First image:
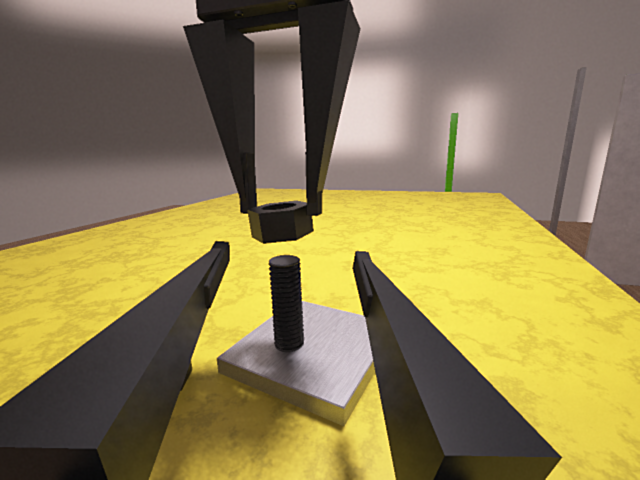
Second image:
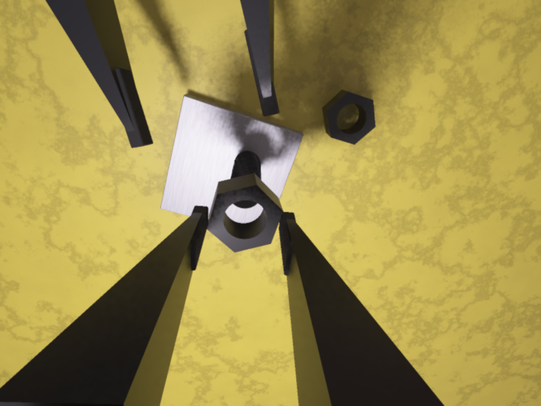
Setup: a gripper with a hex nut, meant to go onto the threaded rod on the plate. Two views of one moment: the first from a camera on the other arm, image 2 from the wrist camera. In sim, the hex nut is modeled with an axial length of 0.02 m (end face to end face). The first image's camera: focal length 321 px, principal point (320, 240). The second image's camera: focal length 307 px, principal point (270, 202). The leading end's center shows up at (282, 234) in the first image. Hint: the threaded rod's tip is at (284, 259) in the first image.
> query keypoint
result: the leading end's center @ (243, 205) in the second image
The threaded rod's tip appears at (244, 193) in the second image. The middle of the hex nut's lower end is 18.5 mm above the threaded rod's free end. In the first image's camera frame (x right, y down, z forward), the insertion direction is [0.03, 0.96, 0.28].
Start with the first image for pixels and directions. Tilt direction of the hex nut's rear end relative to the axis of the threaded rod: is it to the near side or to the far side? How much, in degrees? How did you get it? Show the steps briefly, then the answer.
If it were straight, the hex nut would be seen about 75° from end-on
It's seen about 76° from end-on
Its rear end leans 76 - 75 = 1° to the far side, so its leading end points to the near side
So: 1° to the far side
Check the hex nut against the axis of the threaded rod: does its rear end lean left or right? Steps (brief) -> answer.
Leading end at (282, 234)
20 mm back along its center line: (279, 206)
If it were straight, that would be at (281, 206)
The difference has a component of 2.1 px left
At about 1.46 px/mm, that's 2.1 / 1.46 = 1.4 mm
Its rear end leans asin(1.4 / 20) = 4° that way, so its leading end points right
So: Left
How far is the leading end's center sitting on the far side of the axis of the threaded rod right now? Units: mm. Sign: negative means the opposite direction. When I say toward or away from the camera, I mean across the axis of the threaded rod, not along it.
0.0
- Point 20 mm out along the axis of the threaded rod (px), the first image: (282, 232)
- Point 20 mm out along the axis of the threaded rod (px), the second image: (243, 206)
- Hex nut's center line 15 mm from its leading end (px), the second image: (244, 216)
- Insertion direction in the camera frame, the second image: [-0.04, -0.42, 0.91]
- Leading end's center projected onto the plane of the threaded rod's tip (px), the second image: (244, 193)
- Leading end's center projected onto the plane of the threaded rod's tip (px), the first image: (284, 259)
